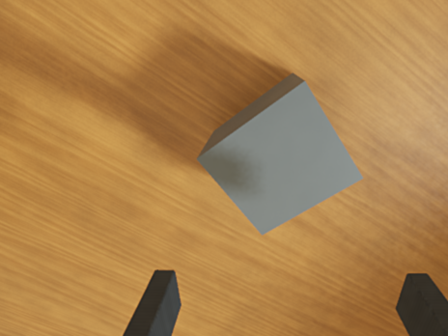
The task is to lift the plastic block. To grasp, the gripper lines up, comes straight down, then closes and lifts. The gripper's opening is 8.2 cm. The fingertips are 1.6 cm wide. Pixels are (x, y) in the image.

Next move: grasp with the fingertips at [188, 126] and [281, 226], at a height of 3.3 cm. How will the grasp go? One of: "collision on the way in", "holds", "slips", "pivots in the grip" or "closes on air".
holds
